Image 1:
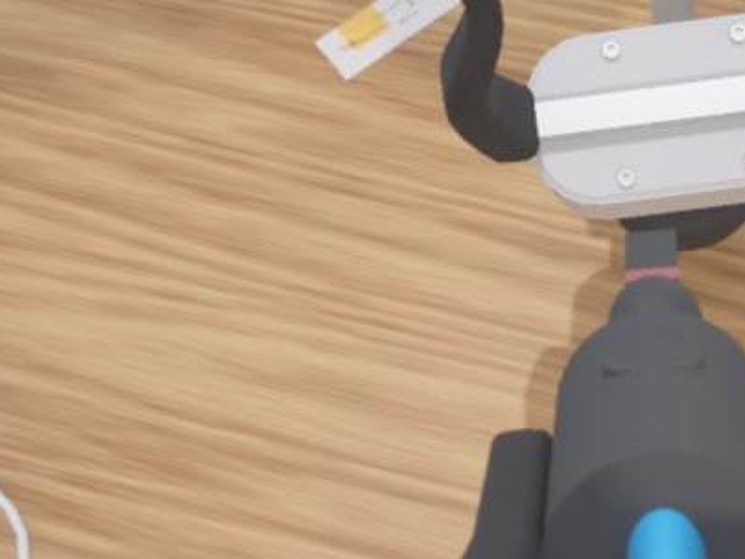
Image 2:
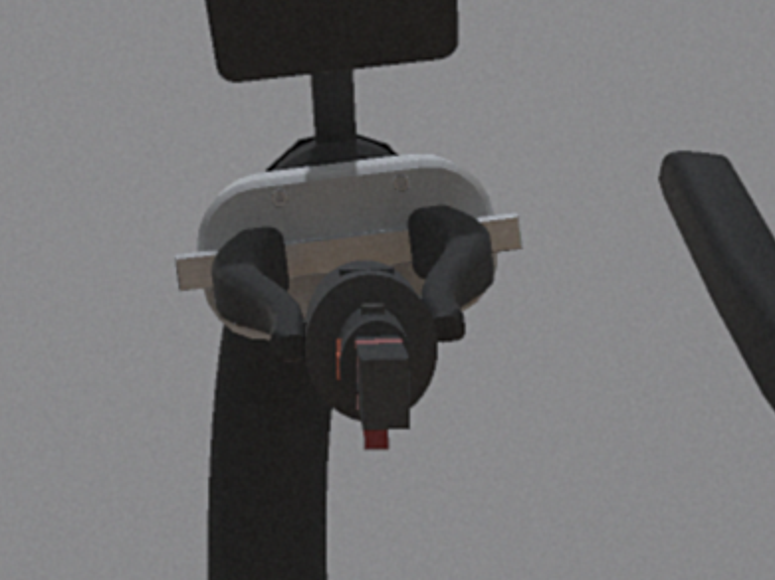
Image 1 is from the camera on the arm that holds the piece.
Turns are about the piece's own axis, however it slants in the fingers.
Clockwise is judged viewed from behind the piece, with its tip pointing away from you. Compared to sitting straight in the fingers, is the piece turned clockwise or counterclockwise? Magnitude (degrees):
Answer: 6° counterclockwise
